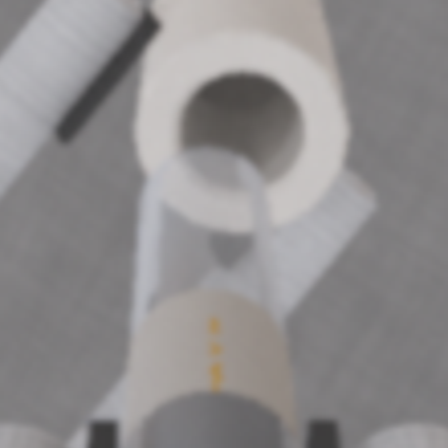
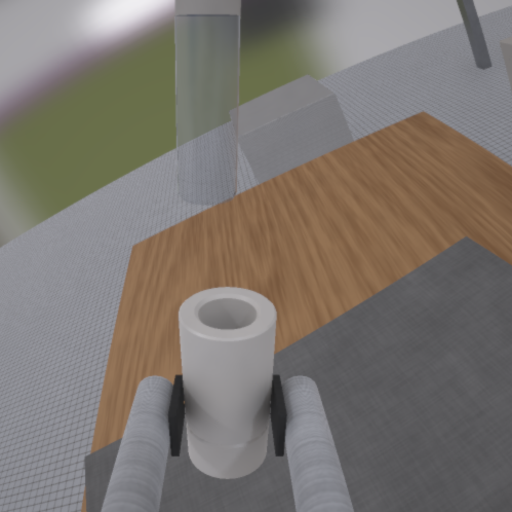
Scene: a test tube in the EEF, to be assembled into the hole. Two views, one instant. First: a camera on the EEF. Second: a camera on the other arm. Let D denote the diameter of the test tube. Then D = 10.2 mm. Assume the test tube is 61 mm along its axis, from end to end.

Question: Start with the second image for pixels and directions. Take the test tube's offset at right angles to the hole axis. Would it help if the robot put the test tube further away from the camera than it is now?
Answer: Yes
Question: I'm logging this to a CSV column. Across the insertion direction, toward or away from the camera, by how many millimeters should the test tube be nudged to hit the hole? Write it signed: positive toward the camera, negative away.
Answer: -0.9
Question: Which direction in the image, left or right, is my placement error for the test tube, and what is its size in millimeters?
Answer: Left, 3.5 mm
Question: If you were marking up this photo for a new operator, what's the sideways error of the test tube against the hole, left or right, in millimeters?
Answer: Left, 3.5 mm
